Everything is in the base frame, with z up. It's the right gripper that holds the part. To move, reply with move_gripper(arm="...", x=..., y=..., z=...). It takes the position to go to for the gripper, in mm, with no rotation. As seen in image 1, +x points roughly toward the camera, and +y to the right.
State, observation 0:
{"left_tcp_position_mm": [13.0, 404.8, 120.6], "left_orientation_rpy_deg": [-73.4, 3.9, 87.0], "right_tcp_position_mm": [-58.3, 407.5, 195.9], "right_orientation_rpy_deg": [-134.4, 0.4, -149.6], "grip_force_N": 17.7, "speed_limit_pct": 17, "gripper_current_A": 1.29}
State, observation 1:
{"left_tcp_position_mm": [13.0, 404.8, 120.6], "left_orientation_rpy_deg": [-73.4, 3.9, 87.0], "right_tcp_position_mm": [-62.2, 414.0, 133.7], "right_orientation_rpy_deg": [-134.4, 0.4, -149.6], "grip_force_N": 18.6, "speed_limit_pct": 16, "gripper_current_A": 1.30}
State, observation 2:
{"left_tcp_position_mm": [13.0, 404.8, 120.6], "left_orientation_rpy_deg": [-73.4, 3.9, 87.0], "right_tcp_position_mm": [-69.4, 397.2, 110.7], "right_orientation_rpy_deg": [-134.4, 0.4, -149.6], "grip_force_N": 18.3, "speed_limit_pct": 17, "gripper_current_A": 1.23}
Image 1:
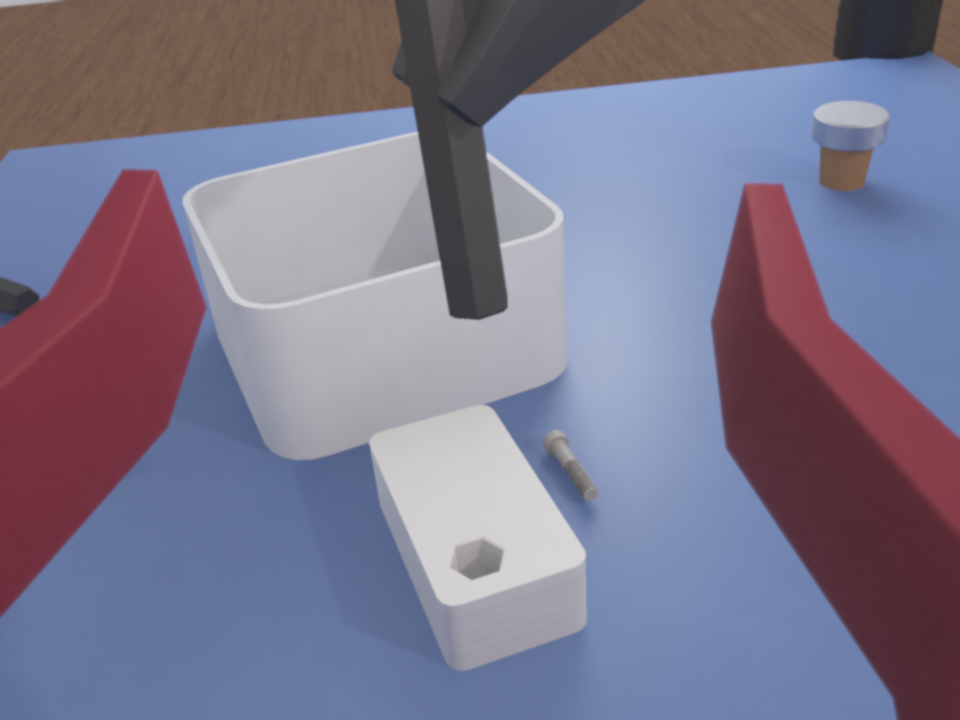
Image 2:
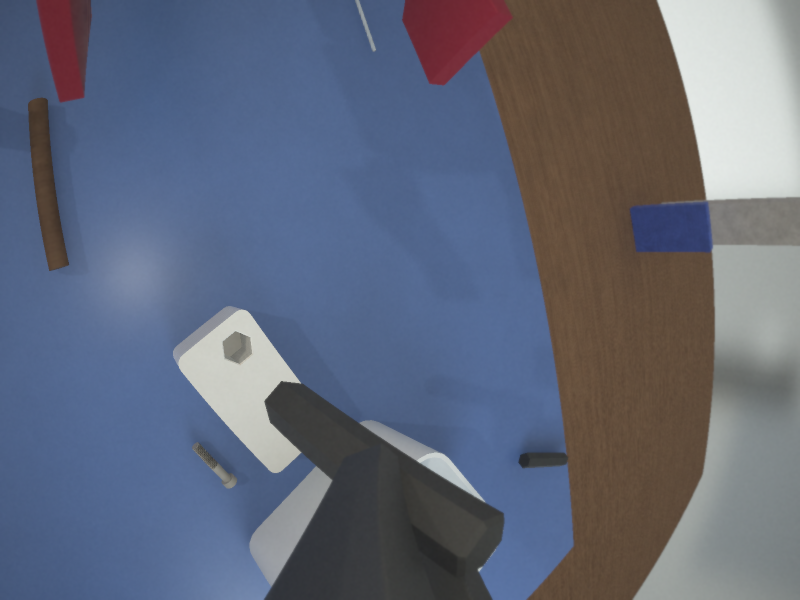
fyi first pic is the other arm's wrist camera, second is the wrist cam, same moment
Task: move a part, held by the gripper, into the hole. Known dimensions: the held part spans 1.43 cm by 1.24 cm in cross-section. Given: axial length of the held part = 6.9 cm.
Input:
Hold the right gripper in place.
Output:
move_gripper(arm="right", x=-69.4, y=397.2, z=110.7)
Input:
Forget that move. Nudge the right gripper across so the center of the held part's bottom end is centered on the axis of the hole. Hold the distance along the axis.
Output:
move_gripper(arm="right", x=-67.2, y=391.3, z=110.7)
